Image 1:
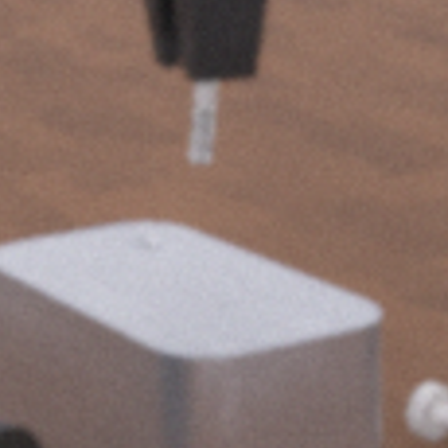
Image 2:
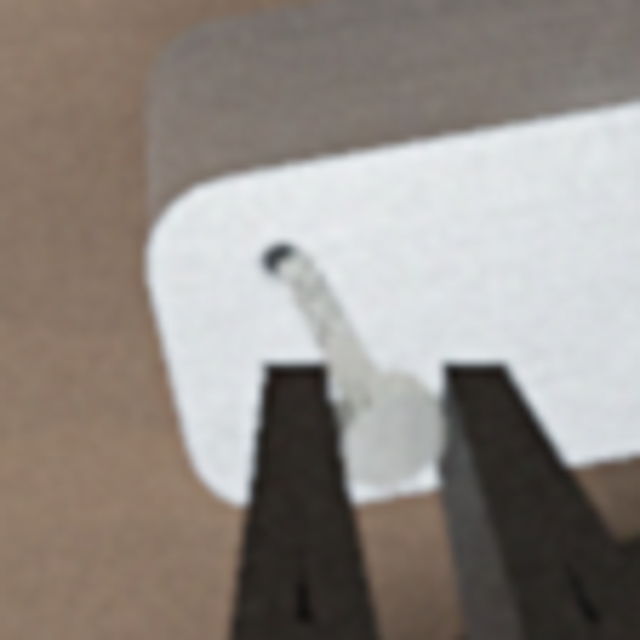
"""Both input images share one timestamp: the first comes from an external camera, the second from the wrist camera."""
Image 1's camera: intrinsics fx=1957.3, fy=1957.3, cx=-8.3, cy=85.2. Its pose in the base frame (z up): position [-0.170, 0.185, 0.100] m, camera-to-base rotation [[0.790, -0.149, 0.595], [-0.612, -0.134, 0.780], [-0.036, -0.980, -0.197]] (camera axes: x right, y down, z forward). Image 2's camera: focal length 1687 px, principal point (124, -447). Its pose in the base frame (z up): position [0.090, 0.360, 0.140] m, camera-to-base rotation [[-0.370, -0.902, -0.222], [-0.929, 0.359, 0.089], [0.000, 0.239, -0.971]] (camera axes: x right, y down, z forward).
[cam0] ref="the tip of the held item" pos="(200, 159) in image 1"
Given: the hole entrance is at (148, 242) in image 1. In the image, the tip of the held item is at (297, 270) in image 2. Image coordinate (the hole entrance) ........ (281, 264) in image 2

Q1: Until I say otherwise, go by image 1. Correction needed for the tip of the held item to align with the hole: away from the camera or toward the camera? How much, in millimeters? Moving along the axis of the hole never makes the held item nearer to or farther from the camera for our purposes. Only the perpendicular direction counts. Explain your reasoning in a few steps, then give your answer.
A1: Image 1: tip at (200, 159), hole at (148, 242)
Image 2: tip at (297, 270), hole at (281, 264)
Let g be the gap along the axis, d the offset away from image 1's camera, and s the offset to the right in image 1
s ≈ 7.3 mm
In image 1 it looks 11.4 mm out along the axis: 0.96 g + 0.28 d = 11.4
In image 2 it looks 1.1 mm across the axis (right is positive): -0.87 d + 0.49 s = 1.1
Solving: g = 11.0 mm, d = 2.8 mm
Answer: toward, 2.8 mm
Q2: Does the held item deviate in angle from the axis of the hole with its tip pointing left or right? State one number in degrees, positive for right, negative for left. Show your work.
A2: Tip at (200, 159)
10 mm back along its center line: (205, 94)
If it were straight, that would be at (199, 89)
The difference has a component of 6.2 px right
At about 7.33 px/mm, that's 6.2 / 7.33 = 0.8 mm
Its rear end leans asin(0.8 / 10) = 5° that way, so its tip points left
Answer: -5
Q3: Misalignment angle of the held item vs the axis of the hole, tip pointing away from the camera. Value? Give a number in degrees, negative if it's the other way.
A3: 14
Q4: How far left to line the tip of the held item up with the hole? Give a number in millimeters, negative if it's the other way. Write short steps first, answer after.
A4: Tip at (200, 159), hole at (148, 242)
Gap along the axis ≈ 11.1 mm
Pushed straight in, it lands at (201, 236)
Its miss has a component of 52.6 px right
Scale that way ≈ 7.2 px/mm
Offset = 52.6 / 7.2 = 7.3 mm
Answer: 7.3
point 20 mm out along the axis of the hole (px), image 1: (145, 101)
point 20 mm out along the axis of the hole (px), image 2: (308, 457)
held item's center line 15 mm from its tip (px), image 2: (382, 421)
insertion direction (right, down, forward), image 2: [0.00, -0.24, 0.97]
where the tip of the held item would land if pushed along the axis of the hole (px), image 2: (283, 177)
